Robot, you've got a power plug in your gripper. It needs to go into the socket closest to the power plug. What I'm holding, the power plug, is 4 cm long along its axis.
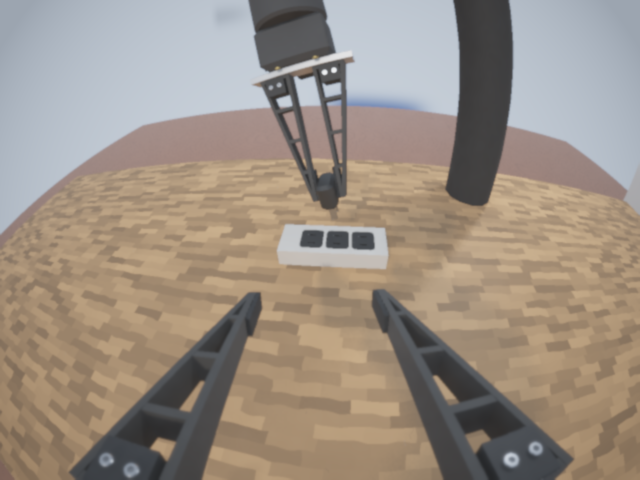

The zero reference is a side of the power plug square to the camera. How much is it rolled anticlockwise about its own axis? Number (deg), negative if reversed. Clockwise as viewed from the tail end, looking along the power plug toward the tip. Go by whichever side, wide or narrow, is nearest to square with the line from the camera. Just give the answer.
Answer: -13
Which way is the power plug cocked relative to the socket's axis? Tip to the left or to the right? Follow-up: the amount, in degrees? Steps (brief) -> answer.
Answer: Tip at (335, 215)
30 mm back along its center line: (327, 188)
If it were straight, that would be at (335, 188)
The difference has a component of 7.9 px to the left
At about 1.11 px/mm, that's 7.9 / 1.11 = 7.1 mm
Its tail end leans asin(7.1 / 30) = 14° that way, so its tip points to the right
Answer: right, 14°
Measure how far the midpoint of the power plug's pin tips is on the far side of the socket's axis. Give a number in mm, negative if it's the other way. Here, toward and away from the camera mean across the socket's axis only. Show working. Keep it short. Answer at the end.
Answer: Tip at (335, 215), socket at (337, 239)
Gap along the axis ≈ 29.9 mm
Pushed straight in, it lands at (335, 239)
Its miss has a component of 0.0 px further from the camera
Scale that way ≈ 0.62 px/mm
Offset = 0.0 / 0.62 = 0.0 mm
Answer: 0.0
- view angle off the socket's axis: 50°
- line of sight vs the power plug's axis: 57°
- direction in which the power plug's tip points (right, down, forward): [0.27, 0.76, 0.60]
